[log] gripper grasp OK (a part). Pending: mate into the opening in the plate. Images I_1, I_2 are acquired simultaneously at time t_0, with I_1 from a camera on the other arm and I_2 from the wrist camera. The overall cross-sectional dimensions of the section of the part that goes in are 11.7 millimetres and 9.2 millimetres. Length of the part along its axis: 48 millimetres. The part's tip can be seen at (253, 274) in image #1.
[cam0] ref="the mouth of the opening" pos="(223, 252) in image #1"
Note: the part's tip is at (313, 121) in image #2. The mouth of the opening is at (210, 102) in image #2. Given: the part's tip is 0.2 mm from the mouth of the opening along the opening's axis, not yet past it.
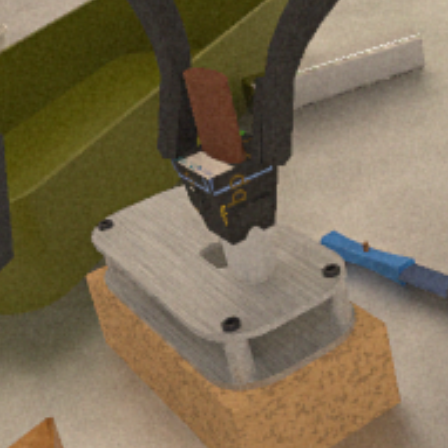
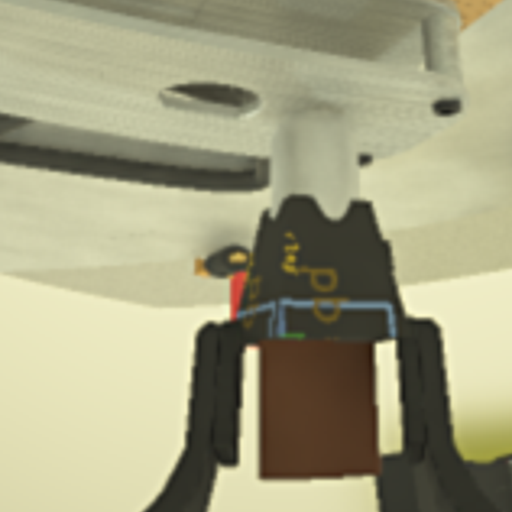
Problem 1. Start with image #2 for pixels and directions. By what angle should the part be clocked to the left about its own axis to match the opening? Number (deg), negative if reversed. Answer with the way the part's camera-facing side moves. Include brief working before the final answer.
Across its tip, its midline runs from (283, 117) to (343, 125)
Matched to the opening, that would run from (283, 116) to (342, 125)
So it's rolled about 1° to the left
Answer: -1
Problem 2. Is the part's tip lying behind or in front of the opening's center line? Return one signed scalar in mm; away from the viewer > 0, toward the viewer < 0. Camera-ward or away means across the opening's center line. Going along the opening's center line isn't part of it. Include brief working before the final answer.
Image #2: tip at (313, 121), opening at (210, 102)
Image #1: tip at (253, 274), opening at (223, 252)
Let g be the gap along the axis, d the offset away from image #2's camera, and s the offset to the right in image #2
s ≈ 13.6 mm
In image #2 it looks 1.9 mm out along the axis: 0.94 g + 0.35 d - 0.02 s = 1.9
In image #1 it looks 5.0 mm across the axis (right is positive): -0.73 d + 0.68 s = 5.0
Solving: g = 0.1 mm, d = 5.8 mm
Answer: 5.8
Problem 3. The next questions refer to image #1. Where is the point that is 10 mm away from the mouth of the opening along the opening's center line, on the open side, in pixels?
(214, 215)
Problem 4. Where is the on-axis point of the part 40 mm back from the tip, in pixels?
(213, 110)
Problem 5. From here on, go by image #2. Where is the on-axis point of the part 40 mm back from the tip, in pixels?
(319, 419)
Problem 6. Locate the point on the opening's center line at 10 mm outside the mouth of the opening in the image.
(207, 176)
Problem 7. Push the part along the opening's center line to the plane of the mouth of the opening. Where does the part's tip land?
(313, 120)
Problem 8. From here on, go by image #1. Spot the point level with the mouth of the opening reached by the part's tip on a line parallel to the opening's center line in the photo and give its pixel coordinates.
(253, 275)
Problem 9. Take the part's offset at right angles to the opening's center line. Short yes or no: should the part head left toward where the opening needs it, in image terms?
Yes
